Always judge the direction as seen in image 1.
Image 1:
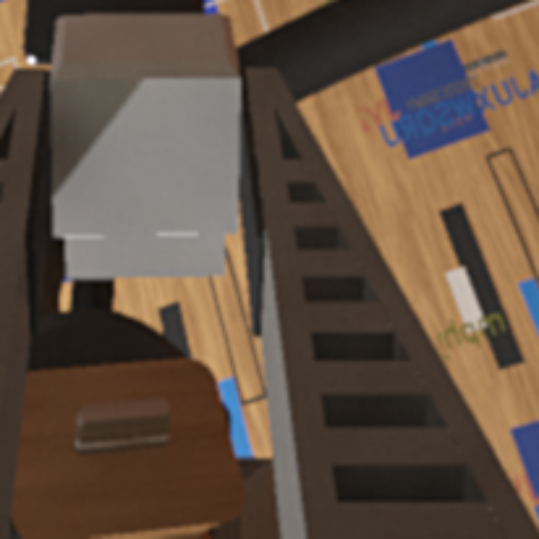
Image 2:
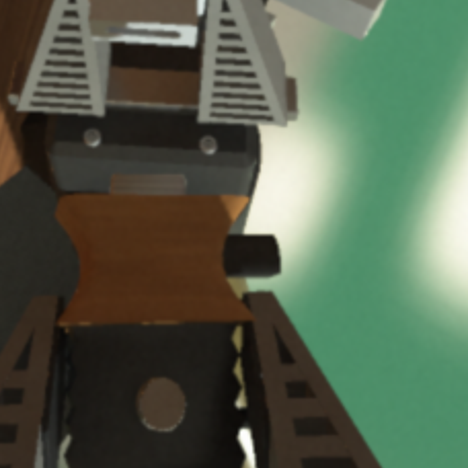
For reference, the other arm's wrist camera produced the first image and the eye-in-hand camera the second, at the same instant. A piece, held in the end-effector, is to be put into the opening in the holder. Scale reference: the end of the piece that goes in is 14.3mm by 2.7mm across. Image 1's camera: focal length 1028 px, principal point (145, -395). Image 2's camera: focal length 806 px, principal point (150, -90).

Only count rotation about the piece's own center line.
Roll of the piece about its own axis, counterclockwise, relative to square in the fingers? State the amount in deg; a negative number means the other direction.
9

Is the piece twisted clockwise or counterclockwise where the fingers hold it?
counterclockwise
